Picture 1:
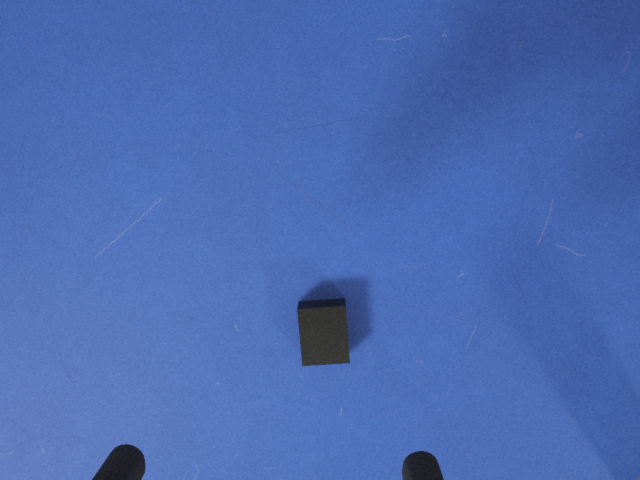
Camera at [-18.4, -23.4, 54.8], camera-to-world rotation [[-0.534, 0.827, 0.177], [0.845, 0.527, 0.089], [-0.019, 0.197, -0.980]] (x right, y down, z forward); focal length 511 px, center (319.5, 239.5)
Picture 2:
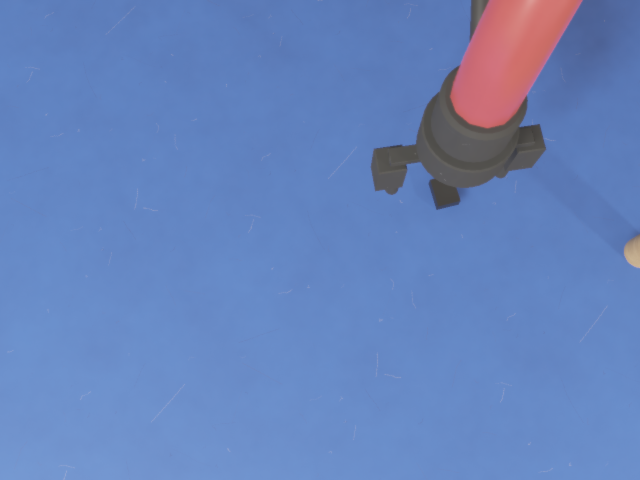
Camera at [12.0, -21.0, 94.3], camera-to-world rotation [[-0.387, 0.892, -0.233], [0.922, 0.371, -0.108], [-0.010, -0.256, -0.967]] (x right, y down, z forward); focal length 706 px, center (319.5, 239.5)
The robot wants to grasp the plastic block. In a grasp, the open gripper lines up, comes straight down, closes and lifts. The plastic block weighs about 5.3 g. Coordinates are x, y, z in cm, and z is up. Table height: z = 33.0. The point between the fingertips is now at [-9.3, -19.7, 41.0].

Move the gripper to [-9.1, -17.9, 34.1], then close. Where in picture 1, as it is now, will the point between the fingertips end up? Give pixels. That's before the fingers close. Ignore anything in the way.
[324, 388]

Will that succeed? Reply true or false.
false
